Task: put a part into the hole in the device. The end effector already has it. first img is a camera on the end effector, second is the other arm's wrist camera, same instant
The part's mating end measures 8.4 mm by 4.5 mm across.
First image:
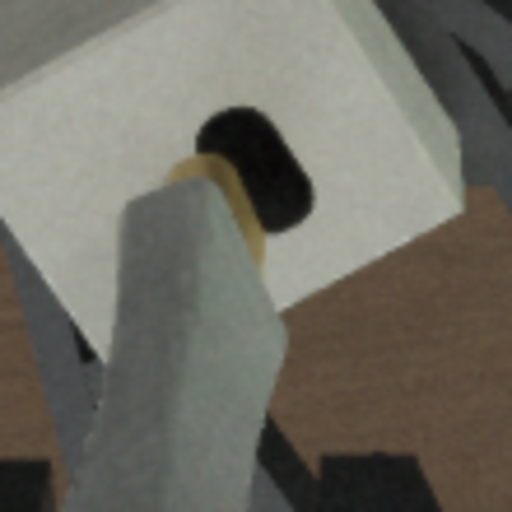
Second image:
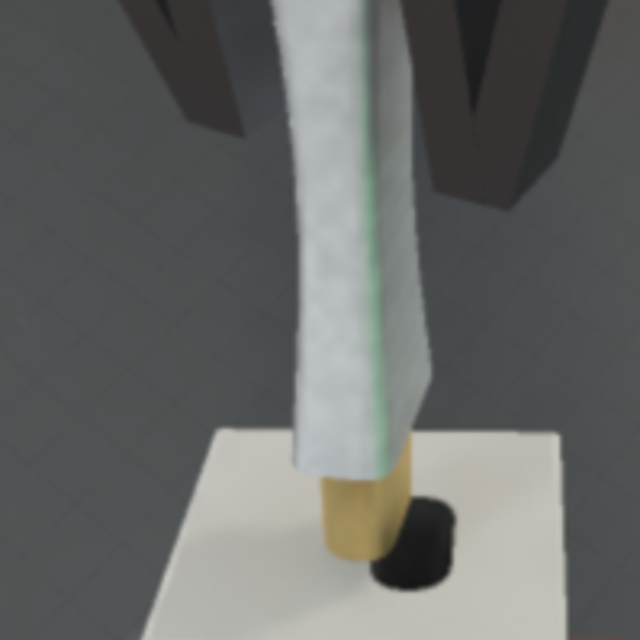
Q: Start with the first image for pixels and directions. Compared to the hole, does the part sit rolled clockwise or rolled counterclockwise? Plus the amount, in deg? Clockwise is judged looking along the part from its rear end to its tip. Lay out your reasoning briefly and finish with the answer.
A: Across its tip, its midline runs from (184, 224) to (248, 199)
Matched to the hole, that would run from (186, 228) to (246, 195)
So it's rolled about 8° clockwise
So: 8° clockwise
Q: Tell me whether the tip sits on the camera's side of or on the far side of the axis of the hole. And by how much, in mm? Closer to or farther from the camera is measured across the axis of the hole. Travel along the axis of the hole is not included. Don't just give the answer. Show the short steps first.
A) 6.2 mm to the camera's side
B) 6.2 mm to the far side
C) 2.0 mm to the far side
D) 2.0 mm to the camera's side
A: The first image: tip at (216, 211), hole at (255, 171)
The second image: tip at (369, 518), hole at (413, 541)
Let g be the gap along the axis, d the offset away from the first image's camera, and s the offset to the right in the first image
s ≈ -2.0 mm
In the first image it looks 2.7 mm out along the axis: 0.47 g + 0.89 d + 0.01 s = 2.7
In the second image it looks 1.6 mm out along the axis: 0.77 g - 0.46 d - 0.45 s = 1.6
Solving: g = 2.1 mm, d = 2.0 mm
So: C
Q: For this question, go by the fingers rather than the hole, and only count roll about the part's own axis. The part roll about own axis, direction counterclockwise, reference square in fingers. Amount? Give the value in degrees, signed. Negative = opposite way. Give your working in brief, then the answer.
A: Across its tip, its midline runs from (184, 224) to (248, 199)
Square in the fingers, that would run from (181, 212) to (251, 211)
So it's rolled about 22° counterclockwise
So: 22
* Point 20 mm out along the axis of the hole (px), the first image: (230, 352)
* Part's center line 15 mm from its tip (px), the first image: (192, 349)
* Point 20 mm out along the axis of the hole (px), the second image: (408, 271)
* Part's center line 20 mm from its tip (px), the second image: (359, 242)
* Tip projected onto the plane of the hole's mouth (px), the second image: (370, 544)
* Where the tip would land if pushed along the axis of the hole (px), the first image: (219, 195)
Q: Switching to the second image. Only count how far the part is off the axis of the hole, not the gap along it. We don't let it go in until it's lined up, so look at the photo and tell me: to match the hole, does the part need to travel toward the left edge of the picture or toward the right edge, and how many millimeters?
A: Toward the right edge, 2.8 mm
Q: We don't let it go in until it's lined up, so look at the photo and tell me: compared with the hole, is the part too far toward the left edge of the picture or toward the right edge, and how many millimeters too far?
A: Toward the left edge, 2.8 mm
